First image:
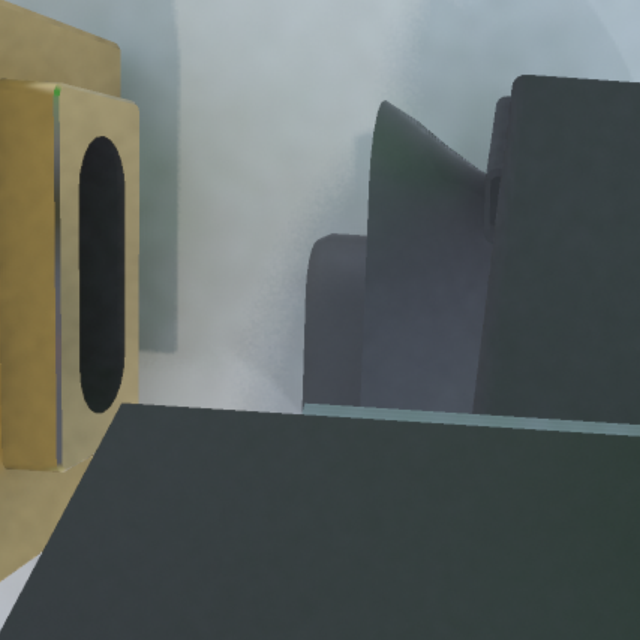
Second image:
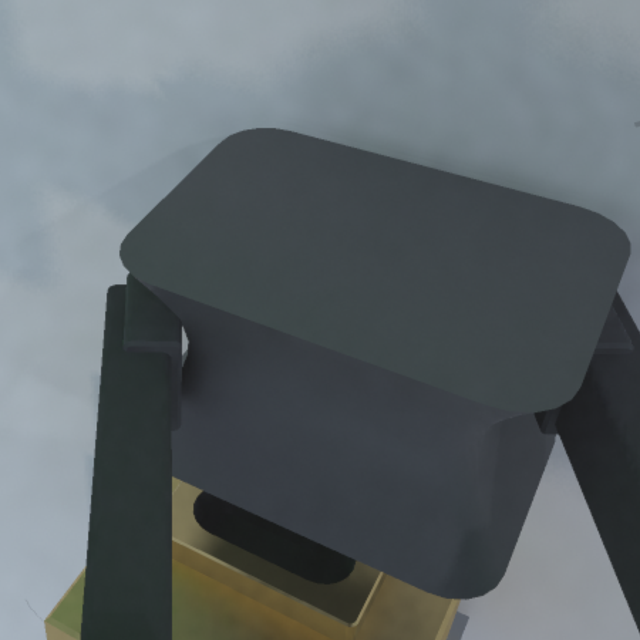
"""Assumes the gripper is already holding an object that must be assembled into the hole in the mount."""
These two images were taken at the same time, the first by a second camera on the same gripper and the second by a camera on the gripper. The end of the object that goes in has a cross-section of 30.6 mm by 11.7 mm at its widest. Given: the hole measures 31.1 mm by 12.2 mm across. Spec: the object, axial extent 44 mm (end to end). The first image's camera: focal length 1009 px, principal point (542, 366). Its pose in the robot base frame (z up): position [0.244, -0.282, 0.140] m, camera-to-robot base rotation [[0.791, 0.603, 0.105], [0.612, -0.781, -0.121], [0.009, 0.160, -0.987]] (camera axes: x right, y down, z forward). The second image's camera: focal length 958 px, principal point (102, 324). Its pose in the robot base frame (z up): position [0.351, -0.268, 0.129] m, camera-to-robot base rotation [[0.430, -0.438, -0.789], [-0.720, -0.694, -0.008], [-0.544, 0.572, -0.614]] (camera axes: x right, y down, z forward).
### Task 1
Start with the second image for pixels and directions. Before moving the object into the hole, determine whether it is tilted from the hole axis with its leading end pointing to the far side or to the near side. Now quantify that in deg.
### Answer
0.0°
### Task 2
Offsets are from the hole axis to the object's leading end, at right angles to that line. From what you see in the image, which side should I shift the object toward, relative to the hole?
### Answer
The left
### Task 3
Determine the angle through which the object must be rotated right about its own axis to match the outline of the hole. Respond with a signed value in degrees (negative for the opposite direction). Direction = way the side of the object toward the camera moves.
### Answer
-0.4
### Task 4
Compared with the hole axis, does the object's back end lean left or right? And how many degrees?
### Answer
0.0°
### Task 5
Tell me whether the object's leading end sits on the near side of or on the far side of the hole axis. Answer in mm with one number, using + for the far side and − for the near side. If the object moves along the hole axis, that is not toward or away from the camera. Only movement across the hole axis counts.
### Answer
-2.7
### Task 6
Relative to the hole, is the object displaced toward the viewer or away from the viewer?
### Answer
Toward the viewer
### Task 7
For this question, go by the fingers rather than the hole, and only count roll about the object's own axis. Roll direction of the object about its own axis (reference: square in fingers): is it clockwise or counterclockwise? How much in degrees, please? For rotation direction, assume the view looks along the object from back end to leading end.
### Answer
Clockwise, 29.6°
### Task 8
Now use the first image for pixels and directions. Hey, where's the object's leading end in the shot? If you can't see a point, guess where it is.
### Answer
(314, 367)
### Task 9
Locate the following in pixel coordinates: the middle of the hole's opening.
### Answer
(103, 277)
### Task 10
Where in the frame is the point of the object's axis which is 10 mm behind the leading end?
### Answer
(402, 373)
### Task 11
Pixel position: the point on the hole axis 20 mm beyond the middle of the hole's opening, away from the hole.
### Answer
(282, 289)
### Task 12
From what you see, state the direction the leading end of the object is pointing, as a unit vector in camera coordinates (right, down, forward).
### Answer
[-1.00, -0.07, -0.02]
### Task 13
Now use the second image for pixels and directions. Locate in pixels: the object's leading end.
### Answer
(332, 465)
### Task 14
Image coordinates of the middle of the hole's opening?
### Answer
(272, 531)
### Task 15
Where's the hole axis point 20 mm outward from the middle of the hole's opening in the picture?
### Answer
(281, 459)
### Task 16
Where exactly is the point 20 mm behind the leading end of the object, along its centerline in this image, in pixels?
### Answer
(347, 377)
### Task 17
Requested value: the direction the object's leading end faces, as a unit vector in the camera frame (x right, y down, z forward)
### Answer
[0.04, 0.75, 0.66]
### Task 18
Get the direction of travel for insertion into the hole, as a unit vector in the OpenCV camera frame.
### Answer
[0.04, 0.75, 0.66]
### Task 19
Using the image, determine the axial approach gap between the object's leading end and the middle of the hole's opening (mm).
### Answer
23.8 mm
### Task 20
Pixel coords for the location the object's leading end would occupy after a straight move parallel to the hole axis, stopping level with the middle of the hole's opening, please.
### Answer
(316, 552)
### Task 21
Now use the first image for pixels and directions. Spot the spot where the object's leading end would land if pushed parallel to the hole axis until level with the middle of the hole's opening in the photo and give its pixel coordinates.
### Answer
(103, 353)
